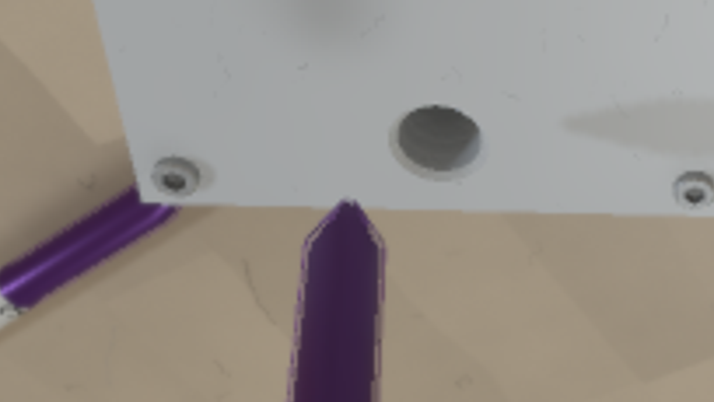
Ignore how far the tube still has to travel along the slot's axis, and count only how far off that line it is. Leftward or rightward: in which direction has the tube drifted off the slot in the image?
Leftward

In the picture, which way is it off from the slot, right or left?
left

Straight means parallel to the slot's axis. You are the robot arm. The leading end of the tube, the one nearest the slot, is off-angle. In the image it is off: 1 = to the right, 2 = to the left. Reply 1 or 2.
2

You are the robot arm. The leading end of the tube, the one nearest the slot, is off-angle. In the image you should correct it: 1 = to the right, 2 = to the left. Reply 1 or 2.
1

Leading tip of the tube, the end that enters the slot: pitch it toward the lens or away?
Toward the lens

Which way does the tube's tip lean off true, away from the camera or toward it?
Away

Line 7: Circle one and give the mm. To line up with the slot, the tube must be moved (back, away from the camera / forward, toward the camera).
Back, away from the camera, 2.1 mm
